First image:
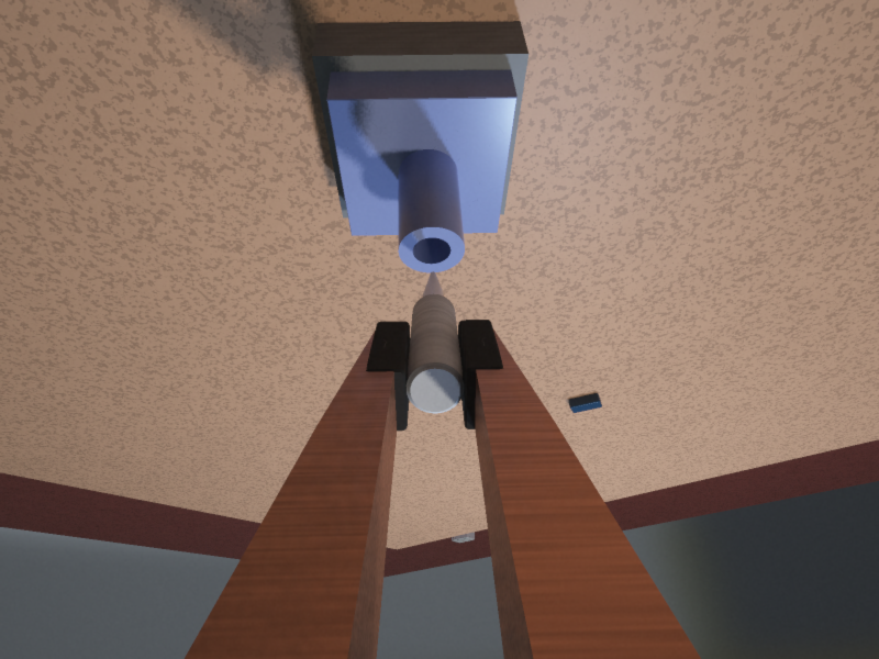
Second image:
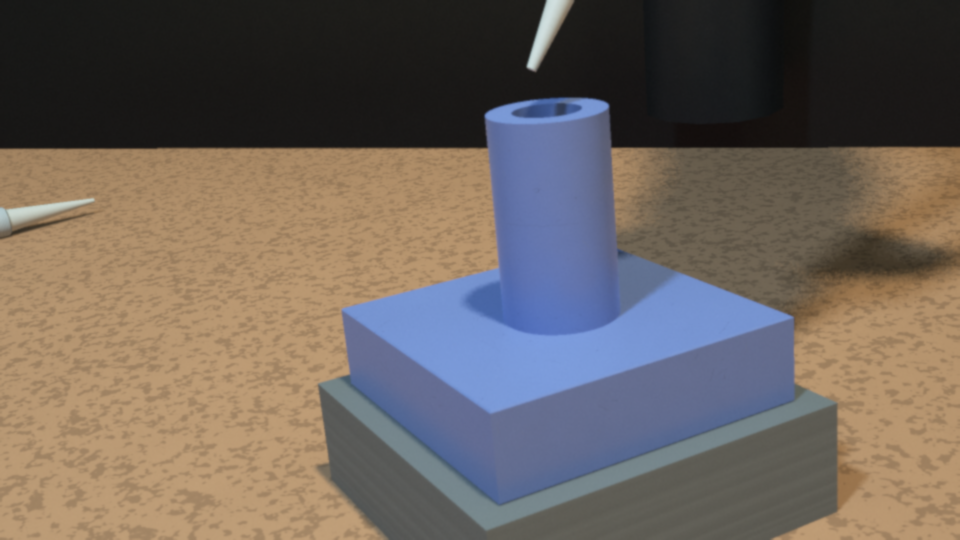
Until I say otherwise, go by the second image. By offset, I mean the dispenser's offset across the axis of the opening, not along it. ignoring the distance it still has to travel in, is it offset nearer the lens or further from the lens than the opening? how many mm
nearer the lens, 1.6 mm
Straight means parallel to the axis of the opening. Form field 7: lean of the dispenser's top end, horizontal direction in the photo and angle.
Right, 27°
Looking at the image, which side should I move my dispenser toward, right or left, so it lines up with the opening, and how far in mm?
Right, 2.4 mm
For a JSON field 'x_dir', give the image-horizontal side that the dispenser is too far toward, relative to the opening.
left
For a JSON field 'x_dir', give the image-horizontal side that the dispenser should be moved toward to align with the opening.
right
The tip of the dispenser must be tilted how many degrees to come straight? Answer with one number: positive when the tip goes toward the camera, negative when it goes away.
-19°
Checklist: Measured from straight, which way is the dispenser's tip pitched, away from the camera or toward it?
The tip is pitched 19° toward the camera.
